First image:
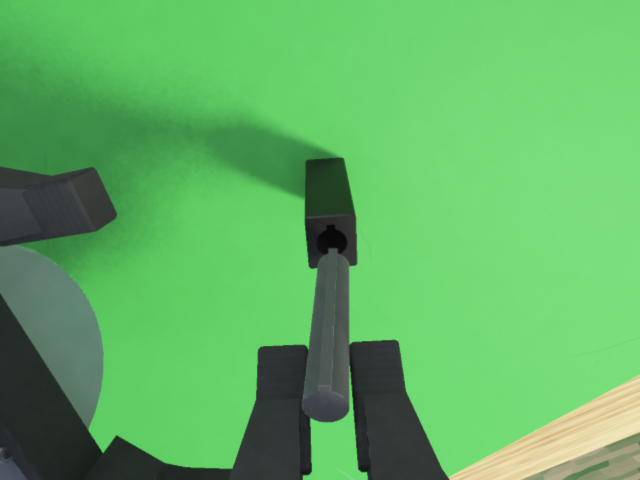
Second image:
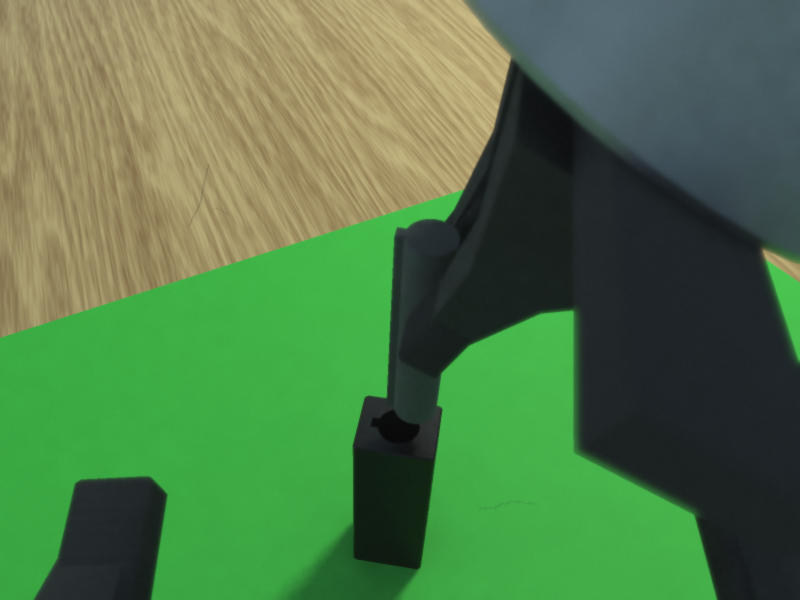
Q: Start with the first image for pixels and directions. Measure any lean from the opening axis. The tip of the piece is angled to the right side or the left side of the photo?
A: It is angled to the right side.

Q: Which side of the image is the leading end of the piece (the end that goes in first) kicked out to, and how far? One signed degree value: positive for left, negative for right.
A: -5°

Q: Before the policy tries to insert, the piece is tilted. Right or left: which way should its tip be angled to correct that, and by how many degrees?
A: Left, 5 degrees

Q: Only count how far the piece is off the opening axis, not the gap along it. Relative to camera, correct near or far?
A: Near

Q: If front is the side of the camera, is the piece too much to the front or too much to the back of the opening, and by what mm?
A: Too much to the back, 3.2 mm.

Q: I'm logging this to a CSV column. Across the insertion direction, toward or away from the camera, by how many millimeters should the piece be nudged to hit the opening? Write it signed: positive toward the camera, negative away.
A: 3.2
